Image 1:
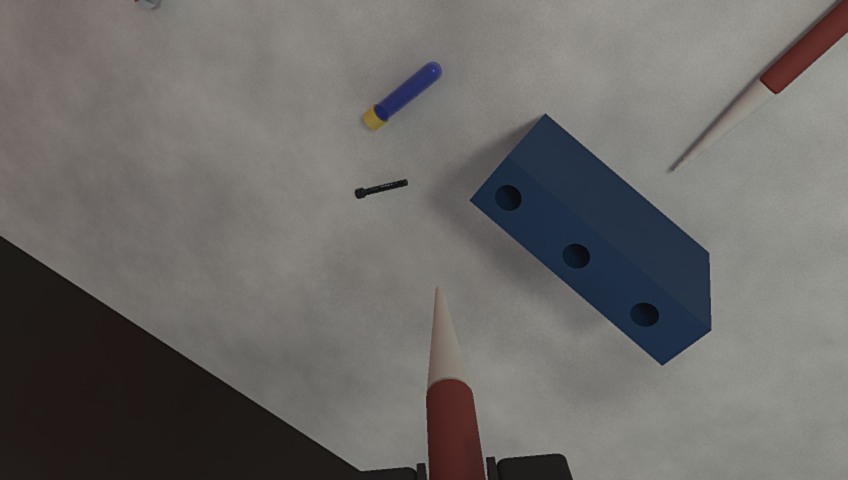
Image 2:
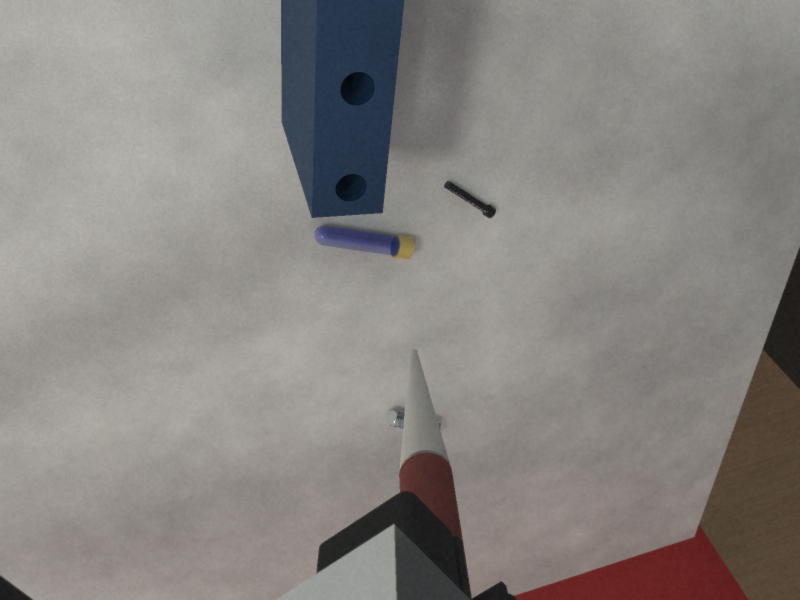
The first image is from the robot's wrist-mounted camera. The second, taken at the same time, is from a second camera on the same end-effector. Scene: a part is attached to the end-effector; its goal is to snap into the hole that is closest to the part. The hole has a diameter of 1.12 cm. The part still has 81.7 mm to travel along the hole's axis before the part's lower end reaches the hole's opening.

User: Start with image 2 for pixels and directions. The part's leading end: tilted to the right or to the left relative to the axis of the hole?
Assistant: Right

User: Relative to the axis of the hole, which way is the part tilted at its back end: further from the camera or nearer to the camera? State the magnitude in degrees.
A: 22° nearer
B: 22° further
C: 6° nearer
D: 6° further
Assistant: A
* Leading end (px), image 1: (439, 289)
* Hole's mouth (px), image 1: (508, 198)
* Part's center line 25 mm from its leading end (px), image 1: (443, 333)
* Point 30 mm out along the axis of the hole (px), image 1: (487, 226)
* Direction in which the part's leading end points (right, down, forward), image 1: [-0.02, -0.40, 0.92]
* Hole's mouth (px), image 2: (351, 187)
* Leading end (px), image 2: (413, 352)
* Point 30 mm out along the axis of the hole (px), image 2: (371, 237)
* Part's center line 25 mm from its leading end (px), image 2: (418, 402)
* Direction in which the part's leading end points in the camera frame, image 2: [-0.02, -0.40, 0.92]
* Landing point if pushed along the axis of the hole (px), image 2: (347, 189)
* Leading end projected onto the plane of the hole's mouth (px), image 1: (509, 195)
